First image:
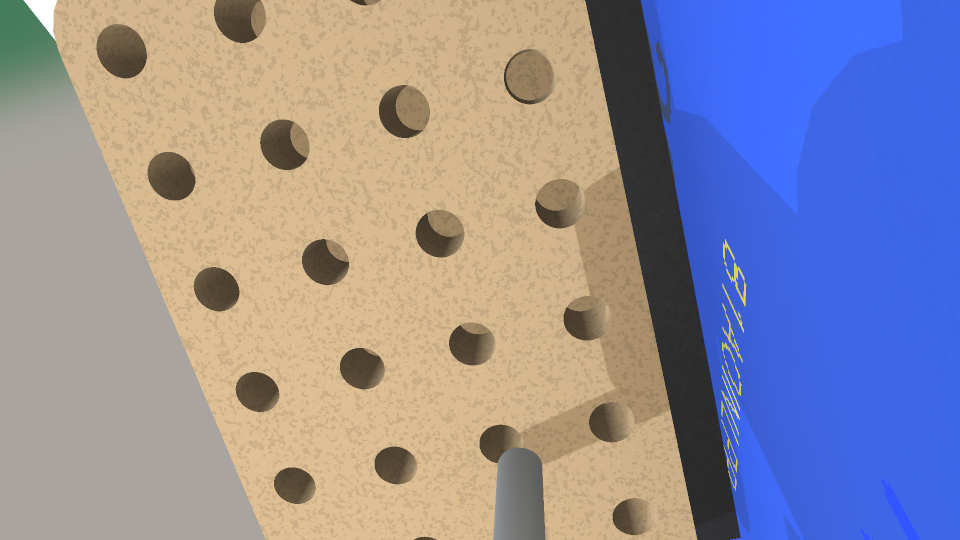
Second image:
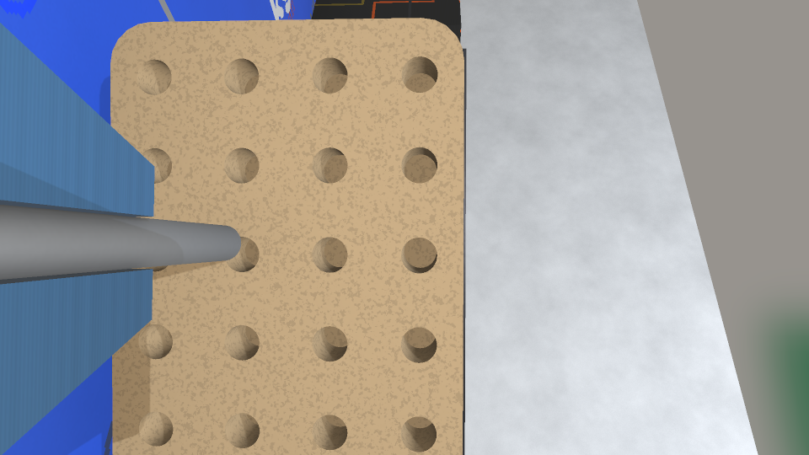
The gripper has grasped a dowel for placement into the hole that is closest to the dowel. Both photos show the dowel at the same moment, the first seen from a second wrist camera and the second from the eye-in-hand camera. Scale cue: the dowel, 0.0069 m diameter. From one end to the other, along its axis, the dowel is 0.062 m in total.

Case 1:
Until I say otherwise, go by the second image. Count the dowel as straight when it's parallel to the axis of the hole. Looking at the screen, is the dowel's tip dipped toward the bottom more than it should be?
Yes
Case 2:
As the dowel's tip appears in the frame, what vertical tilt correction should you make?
Tip tilted up
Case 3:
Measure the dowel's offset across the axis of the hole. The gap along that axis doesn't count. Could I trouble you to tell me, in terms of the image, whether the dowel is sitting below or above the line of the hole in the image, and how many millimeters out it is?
Above, 2.8 mm
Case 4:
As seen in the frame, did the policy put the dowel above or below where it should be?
Above
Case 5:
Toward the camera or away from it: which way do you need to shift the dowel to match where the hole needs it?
Toward
